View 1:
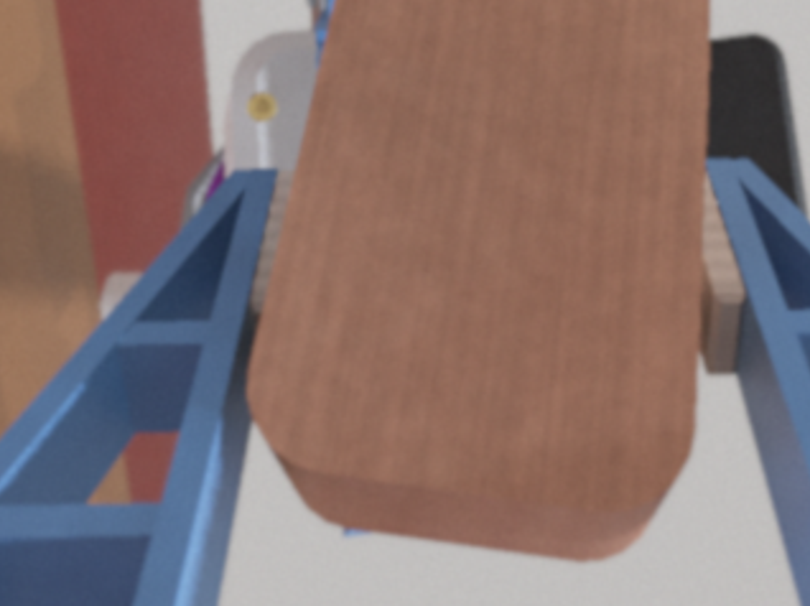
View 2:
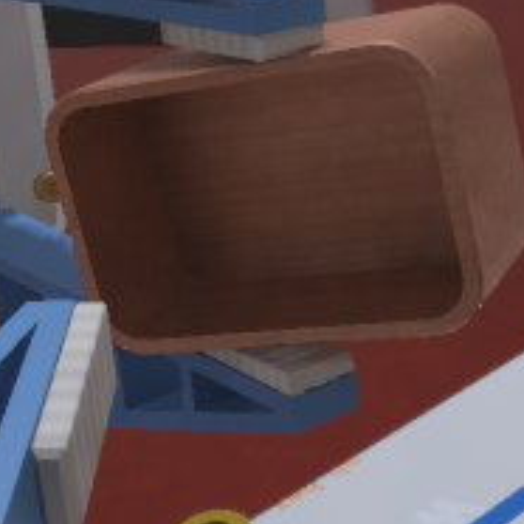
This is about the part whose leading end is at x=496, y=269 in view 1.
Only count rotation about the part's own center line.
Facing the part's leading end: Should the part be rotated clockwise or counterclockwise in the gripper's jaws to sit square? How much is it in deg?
clockwise, 9°
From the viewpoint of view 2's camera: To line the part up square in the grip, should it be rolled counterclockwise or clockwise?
clockwise
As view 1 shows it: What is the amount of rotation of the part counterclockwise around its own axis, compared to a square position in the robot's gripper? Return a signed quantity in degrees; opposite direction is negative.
-9
